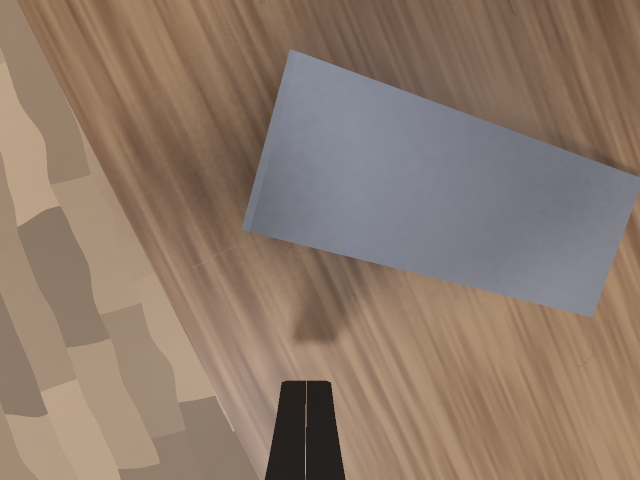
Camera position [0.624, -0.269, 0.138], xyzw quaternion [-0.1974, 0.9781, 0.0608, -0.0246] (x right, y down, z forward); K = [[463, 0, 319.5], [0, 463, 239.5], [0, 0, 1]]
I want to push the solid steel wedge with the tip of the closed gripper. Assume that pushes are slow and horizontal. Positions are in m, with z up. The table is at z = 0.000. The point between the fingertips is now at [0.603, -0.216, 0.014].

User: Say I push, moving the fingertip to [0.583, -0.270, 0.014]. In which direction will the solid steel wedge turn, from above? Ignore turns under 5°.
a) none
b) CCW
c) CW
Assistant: b

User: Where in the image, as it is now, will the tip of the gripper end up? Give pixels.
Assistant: [450, 237]
